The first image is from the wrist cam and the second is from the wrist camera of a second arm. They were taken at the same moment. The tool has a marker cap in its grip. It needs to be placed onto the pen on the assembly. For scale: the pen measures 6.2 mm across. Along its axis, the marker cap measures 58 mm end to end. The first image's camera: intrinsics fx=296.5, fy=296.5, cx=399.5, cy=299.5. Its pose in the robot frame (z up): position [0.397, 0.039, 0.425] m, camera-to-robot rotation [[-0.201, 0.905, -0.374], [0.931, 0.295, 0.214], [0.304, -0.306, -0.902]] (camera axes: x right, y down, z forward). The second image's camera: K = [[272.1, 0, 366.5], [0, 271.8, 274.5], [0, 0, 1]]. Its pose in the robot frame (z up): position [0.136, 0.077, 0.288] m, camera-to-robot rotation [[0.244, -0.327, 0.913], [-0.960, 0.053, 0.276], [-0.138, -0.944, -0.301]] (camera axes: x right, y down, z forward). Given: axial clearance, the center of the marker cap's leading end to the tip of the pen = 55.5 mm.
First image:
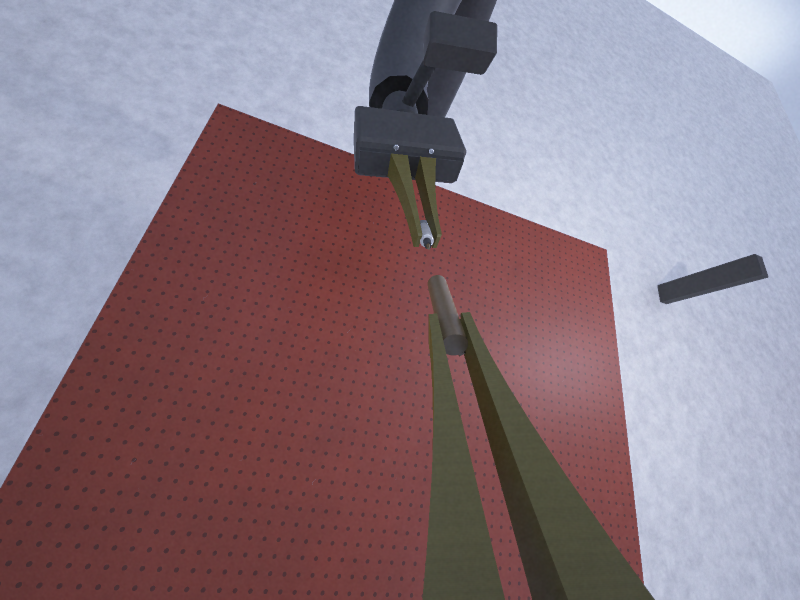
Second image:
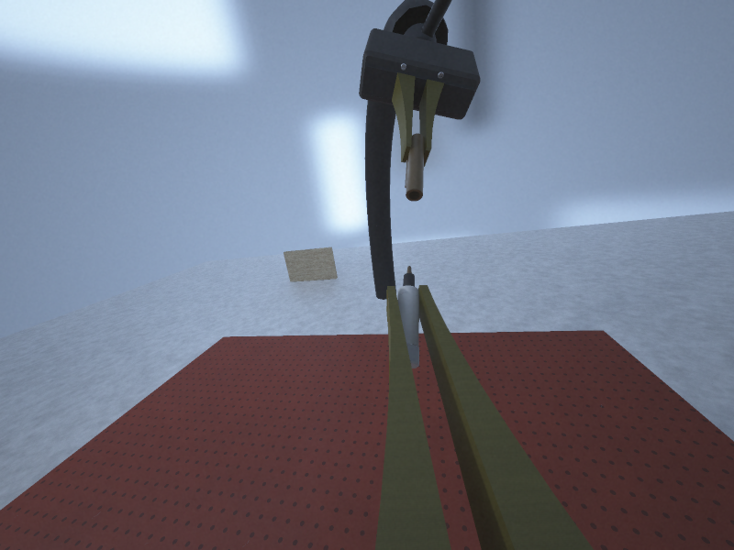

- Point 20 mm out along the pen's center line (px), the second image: [410, 238]
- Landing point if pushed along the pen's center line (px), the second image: [412, 265]
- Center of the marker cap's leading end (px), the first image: [436, 283]

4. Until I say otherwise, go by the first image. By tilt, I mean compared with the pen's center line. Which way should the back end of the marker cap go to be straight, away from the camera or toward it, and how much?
Away from the camera, 3.2 degrees.

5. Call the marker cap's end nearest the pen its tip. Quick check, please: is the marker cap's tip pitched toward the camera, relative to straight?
No
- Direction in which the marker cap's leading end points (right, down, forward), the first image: [-0.02, -0.49, 0.87]

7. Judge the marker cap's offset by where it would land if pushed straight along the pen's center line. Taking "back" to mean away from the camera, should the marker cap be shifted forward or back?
back

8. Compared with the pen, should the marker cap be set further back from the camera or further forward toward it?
Further back
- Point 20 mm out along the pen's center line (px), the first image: [431, 260]
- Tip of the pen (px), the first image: [428, 248]
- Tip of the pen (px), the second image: [409, 266]

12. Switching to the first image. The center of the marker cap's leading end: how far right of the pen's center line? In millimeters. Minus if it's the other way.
-0.8
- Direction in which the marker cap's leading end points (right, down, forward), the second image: [-0.12, 0.86, -0.50]
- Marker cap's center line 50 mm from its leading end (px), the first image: [451, 334]
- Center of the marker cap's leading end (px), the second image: [414, 195]
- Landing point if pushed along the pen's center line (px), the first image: [427, 246]
